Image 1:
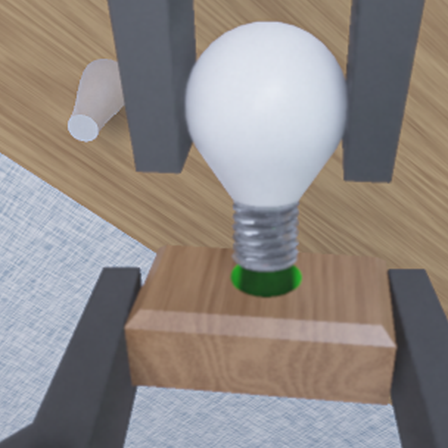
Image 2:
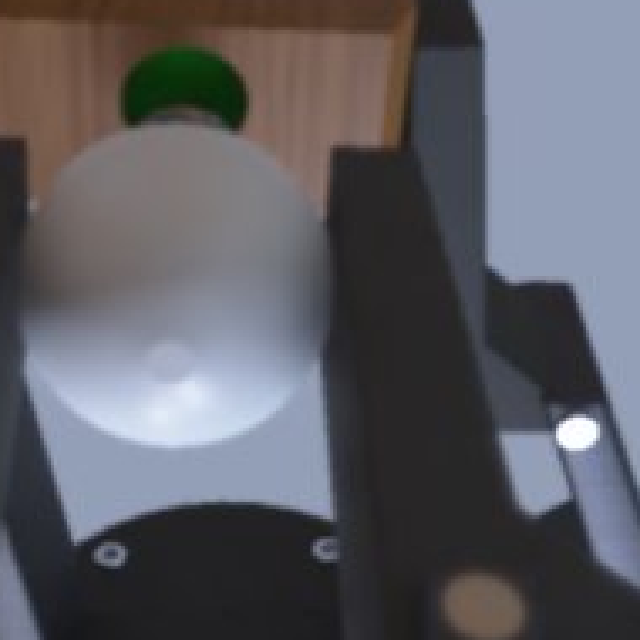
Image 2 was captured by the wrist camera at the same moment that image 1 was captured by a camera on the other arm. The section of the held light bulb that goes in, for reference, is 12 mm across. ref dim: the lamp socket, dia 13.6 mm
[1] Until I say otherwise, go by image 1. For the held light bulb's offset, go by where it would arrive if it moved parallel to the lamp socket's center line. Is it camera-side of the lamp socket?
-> Yes.

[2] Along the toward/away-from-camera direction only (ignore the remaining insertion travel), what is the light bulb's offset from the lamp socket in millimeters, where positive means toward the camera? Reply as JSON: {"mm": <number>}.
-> {"mm": 3.0}

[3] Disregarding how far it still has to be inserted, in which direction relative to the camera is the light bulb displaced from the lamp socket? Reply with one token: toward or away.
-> toward

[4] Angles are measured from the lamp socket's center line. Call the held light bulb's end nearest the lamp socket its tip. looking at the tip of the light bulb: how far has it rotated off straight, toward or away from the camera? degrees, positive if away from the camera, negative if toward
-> -10.1°

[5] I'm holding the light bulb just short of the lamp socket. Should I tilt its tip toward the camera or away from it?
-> Away from the camera.

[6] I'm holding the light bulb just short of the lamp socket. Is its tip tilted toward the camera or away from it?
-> Toward the camera.
